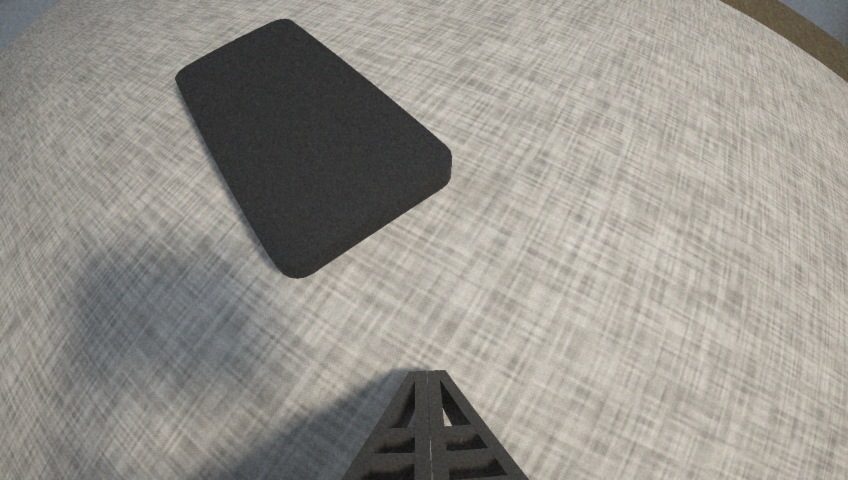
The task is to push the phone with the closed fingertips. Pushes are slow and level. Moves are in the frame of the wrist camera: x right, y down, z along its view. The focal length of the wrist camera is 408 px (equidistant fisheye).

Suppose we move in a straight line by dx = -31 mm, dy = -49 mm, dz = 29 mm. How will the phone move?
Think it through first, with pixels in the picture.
The push goes from [427, 382] to [329, 193].
In the picture, it goes mostly up.
The center of mass is at [282, 109].
The push's line passes through the center of mass.
Pushing up, through the center of mass, slides it with almost no turn.
Answer: It slides along with almost no turn.
